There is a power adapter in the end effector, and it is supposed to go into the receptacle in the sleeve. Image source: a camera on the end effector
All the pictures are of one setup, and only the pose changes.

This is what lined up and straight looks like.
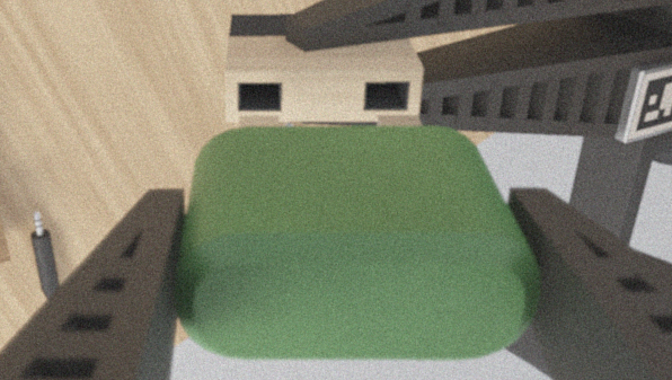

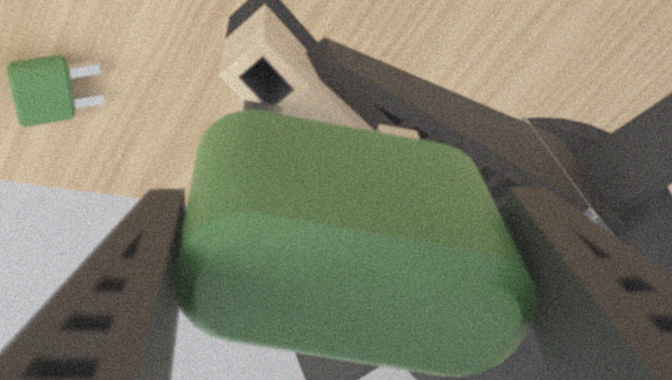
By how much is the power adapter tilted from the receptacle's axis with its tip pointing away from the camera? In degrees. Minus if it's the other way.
-1

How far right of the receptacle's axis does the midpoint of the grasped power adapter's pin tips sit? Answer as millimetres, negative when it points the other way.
3

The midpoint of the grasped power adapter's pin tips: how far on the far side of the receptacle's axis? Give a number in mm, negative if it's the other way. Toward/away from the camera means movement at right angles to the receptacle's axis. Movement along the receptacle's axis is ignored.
-2

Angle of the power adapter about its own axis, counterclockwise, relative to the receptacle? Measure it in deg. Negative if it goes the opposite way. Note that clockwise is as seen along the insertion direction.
37

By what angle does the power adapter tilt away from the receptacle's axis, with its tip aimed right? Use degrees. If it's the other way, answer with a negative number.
0
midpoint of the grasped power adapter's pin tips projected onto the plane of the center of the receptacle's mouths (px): (326,118)
